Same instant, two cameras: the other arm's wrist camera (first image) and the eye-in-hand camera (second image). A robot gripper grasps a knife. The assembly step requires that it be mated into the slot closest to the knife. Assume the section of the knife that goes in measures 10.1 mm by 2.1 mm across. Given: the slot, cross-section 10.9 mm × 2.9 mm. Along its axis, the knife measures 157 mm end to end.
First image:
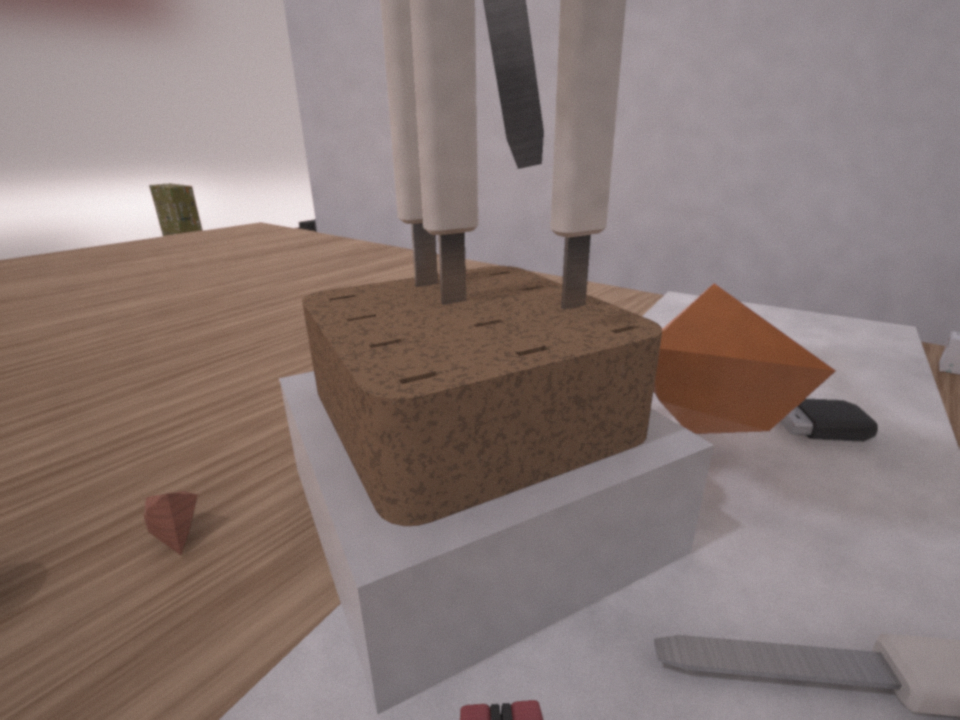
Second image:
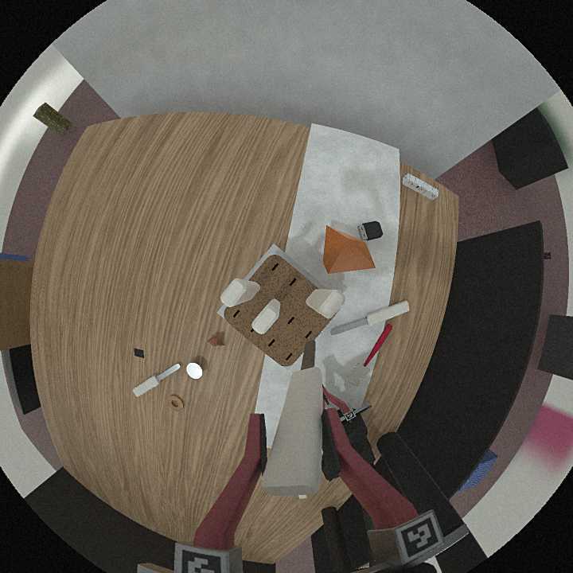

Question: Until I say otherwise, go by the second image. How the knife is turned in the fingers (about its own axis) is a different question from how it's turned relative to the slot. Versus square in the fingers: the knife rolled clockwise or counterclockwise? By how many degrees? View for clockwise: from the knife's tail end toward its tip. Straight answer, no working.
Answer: 19 deg counterclockwise
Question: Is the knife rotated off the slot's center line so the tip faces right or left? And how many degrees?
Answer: 9 deg right
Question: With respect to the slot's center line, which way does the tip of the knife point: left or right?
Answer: right
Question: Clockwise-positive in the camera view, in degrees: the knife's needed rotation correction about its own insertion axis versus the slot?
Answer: -31°
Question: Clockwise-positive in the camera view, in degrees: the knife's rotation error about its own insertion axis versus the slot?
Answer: 31°
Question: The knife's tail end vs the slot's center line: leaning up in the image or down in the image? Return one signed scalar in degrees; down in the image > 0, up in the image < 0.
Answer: 6
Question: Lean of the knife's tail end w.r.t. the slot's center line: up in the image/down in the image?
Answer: down
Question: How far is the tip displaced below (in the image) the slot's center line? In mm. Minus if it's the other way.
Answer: -5.5
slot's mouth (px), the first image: (532,351)
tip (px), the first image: (529,166)
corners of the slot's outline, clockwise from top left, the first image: (514,352), (544,345), (549,349), (519,356)
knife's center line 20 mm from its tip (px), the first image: (517,85)
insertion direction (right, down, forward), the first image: [0.01, 0.91, 0.41]
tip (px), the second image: (310,341)
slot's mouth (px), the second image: (308,334)
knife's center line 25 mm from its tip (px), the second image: (309,350)
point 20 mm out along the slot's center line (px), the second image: (310,338)
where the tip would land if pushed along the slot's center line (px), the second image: (305,330)
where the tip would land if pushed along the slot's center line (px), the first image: (525,342)
